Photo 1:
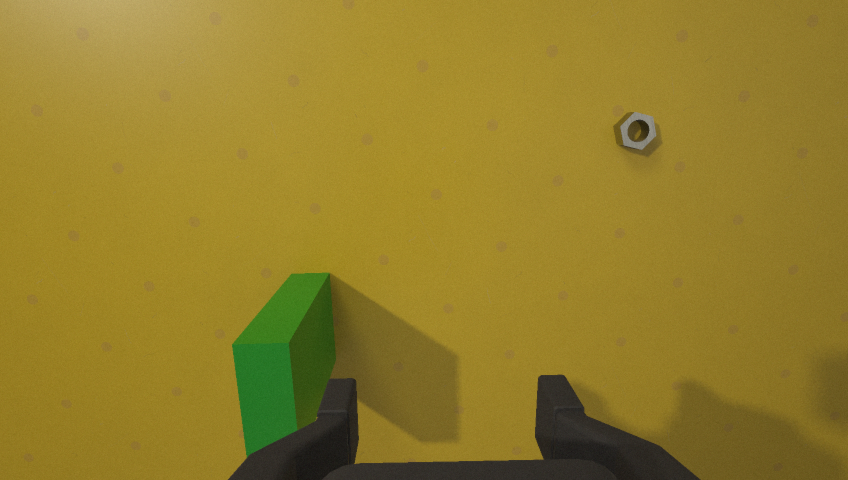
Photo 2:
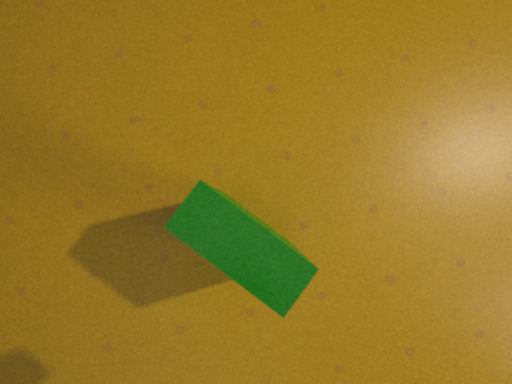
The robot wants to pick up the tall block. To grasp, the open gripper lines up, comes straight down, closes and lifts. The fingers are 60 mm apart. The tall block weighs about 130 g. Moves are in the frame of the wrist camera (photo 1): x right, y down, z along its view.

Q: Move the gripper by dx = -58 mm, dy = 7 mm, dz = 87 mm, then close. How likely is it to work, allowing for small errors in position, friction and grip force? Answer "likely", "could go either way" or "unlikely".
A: could go either way

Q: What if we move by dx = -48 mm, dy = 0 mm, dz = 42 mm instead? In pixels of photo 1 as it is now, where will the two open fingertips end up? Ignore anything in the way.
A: [258, 374] and [399, 372]

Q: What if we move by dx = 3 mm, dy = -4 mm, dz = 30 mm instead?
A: [376, 373] and [526, 370]
